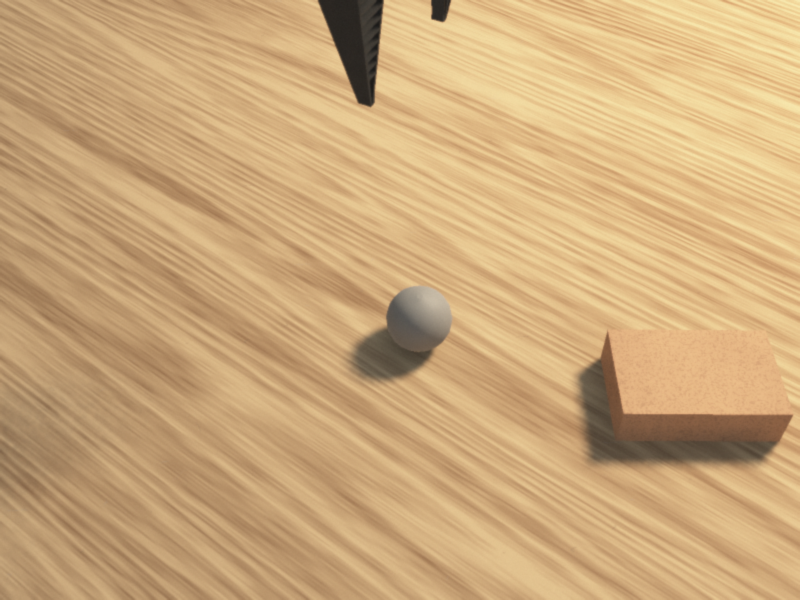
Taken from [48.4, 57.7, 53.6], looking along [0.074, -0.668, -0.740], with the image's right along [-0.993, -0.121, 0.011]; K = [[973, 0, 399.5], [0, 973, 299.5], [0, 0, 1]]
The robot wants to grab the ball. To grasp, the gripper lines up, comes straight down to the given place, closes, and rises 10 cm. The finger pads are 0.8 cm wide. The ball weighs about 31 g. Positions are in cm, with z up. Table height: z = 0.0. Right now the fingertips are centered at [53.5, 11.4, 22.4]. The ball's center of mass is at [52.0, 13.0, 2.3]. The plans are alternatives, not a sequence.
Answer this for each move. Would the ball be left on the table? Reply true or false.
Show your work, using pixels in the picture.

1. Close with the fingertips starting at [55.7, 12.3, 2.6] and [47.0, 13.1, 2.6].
Open fingertips: [368, 303] and [490, 325]
Their height above the table: 2.6 cm
Way in: clear.
The fingers overlap it by 2.1 cm from their tips.
Width at the pads: 4.5 cm
Once gripped, the pads press on it about 10° from head-on.
Weight: about 31 g
Center of mass: [419, 318], 0.3 cm horizontally from the middle of where it's gripped
The pads can hold that.
Answer: false

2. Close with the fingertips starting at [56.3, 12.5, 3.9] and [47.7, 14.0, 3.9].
Open fingertips: [358, 292] and [480, 320]
Their height above the table: 3.9 cm
Way in: clear.
The fingers overlap it by 0.7 cm from their tips.
They meet a corner or a slope.
That's too steep for friction to hold.
Answer: true
